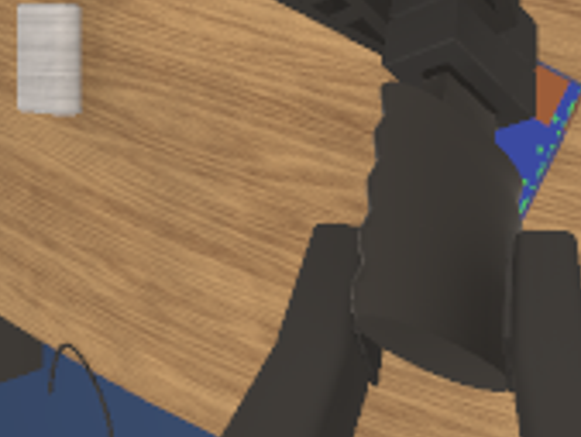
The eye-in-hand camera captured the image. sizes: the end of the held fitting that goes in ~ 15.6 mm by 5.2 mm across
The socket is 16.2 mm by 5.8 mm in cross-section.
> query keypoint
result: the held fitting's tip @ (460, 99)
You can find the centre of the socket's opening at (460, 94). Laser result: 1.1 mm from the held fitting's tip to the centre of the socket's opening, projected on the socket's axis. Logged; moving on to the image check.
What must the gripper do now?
It's lined up and straight, so push it straight in.
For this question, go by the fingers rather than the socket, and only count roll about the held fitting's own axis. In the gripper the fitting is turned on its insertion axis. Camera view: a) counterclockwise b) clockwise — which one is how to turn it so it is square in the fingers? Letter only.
b
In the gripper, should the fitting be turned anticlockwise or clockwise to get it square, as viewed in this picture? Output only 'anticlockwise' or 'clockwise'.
clockwise
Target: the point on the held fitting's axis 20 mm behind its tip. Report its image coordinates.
(451, 198)
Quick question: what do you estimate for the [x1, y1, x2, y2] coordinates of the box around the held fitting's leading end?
[423, 71, 495, 124]
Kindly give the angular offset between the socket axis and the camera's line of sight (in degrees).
53
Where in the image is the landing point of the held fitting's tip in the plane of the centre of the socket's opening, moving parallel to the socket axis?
(460, 94)
